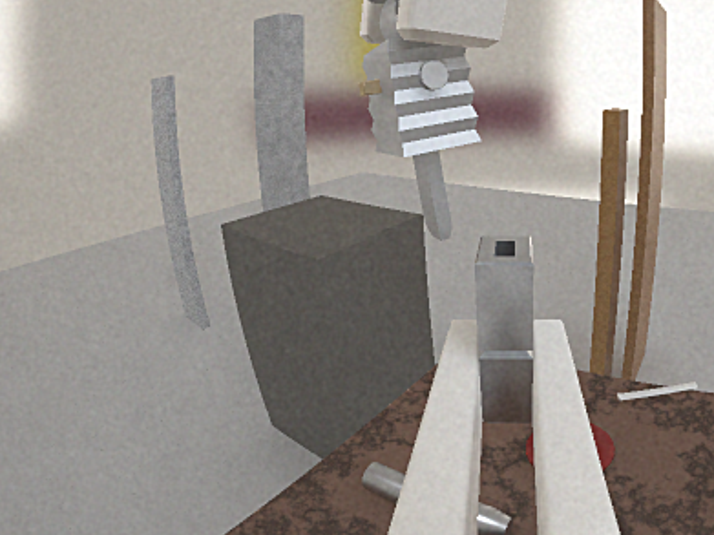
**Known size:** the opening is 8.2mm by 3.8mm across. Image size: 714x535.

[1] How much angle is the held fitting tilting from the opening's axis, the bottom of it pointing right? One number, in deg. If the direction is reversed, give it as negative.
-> 8

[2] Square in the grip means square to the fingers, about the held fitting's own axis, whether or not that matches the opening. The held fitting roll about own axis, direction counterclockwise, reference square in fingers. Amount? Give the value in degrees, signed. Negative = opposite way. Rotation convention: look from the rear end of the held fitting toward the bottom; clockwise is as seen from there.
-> 1

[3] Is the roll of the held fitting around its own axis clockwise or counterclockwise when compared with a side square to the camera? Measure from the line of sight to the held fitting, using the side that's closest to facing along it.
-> counterclockwise

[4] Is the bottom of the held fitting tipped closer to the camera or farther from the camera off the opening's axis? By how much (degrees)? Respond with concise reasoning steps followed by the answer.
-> If it were straight, the held fitting would be seen about 71° from end-on
It's seen about 73° from end-on
Its rear end leans 73 - 71 = 2° farther from the camera, so its bottom points closer to the camera
Answer: closer, 2°

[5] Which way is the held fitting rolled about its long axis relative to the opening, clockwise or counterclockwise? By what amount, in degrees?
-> counterclockwise, 31°

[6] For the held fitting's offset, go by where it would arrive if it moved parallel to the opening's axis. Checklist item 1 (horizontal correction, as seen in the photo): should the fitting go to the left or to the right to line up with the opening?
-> Right

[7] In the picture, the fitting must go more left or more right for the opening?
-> More right
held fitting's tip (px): x=440, y=236
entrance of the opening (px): x=505, y=248
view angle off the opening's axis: 69°
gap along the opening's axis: 2.2 mm
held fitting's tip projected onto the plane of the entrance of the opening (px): x=441, y=247
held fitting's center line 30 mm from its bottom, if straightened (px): x=436, y=74
